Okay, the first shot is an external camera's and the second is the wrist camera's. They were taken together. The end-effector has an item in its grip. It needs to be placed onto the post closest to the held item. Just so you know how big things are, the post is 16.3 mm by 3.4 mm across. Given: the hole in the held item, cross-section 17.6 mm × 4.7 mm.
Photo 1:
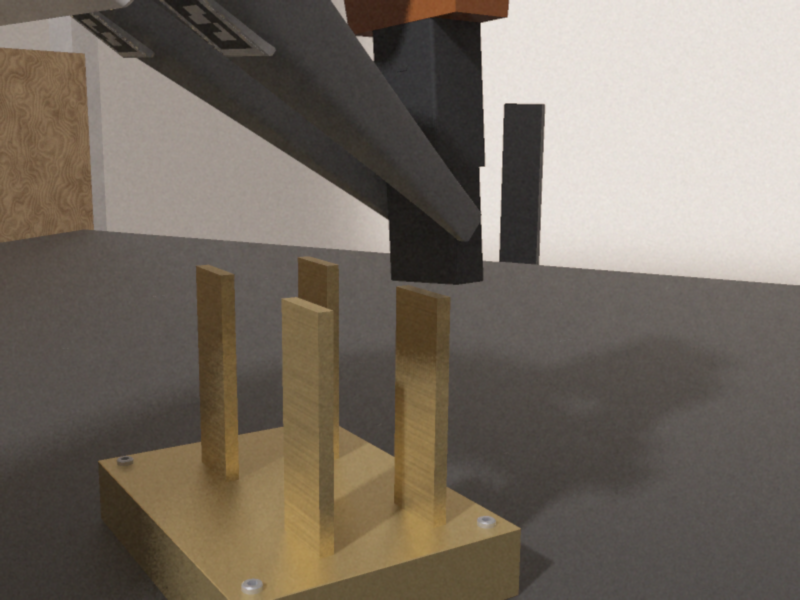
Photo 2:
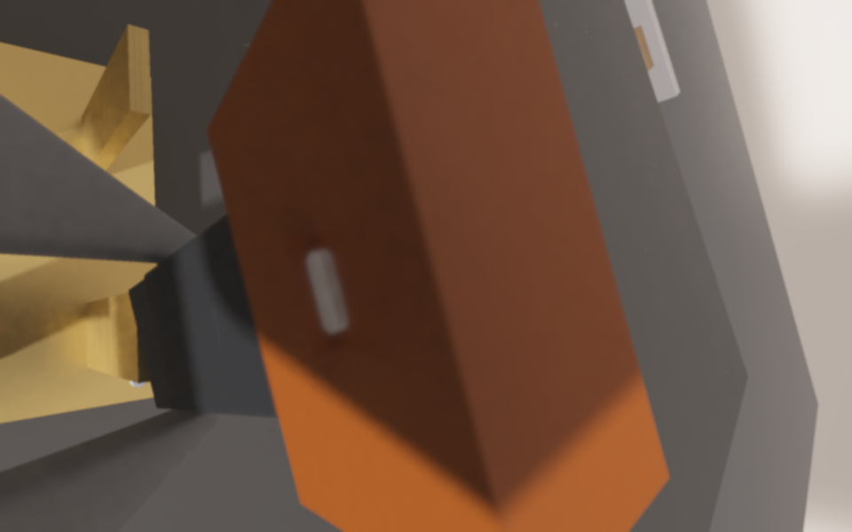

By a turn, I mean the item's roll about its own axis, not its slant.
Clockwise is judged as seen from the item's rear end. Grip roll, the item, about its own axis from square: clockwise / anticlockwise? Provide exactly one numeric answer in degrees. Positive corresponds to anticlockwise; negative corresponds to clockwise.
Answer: 9
